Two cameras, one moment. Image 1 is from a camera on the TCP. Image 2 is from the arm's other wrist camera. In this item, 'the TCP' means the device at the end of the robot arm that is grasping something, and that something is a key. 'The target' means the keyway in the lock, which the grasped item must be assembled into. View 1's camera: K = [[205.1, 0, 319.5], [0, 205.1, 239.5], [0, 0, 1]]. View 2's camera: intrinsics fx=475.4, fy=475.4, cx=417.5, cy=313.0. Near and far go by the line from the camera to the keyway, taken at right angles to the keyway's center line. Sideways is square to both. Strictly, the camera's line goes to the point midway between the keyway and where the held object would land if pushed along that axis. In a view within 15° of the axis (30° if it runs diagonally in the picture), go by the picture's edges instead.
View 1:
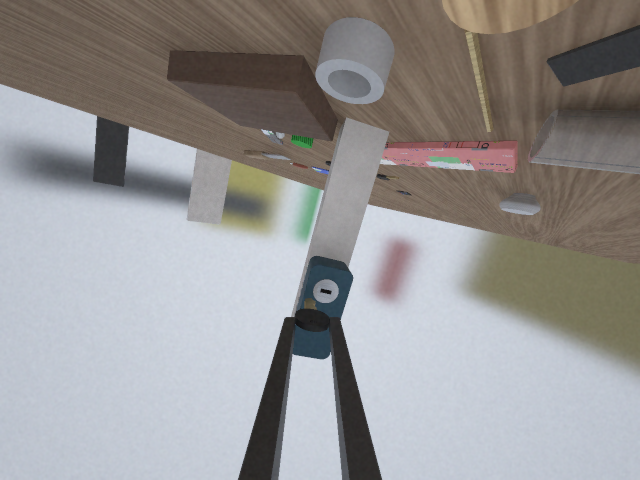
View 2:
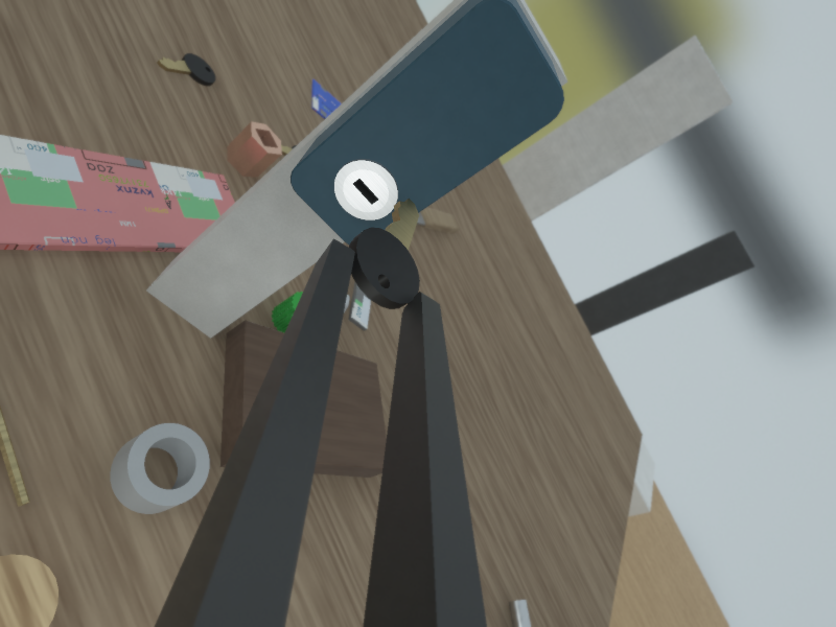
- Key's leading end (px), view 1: [310, 299]
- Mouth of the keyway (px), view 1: [326, 291]
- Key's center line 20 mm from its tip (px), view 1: [311, 311]
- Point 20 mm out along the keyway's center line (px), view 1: [329, 304]
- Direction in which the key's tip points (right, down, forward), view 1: [-0.09, -0.10, 0.99]
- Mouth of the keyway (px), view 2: [365, 191]
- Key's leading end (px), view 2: [408, 203]
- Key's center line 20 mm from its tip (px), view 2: [394, 241]
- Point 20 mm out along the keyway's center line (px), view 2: [351, 223]
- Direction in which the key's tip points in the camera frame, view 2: [0.18, -0.70, 0.69]
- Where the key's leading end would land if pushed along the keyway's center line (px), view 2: [409, 201]
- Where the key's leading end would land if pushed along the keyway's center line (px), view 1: [310, 299]
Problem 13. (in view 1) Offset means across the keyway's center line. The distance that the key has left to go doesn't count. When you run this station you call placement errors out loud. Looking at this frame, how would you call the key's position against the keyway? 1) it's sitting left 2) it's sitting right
1
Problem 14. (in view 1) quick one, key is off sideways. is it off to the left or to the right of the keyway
to the left
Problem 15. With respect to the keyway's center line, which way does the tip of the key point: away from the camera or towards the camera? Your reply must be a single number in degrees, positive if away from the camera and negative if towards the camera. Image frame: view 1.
6
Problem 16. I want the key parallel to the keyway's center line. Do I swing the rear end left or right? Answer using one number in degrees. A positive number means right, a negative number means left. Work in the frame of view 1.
-1
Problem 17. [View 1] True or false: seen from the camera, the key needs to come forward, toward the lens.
True
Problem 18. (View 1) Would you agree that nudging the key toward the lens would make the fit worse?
No
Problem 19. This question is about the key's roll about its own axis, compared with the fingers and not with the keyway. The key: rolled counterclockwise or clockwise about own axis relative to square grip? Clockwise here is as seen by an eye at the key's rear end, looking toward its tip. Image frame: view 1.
Clockwise
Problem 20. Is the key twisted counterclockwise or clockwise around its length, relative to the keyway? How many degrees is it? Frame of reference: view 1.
4 degrees counterclockwise
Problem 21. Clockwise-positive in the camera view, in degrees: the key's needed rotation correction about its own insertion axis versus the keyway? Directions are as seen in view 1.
4°
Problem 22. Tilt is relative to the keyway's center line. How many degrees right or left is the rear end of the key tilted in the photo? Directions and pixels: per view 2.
2° left.
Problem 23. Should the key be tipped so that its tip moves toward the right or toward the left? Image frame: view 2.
Its tip should move toward the left.
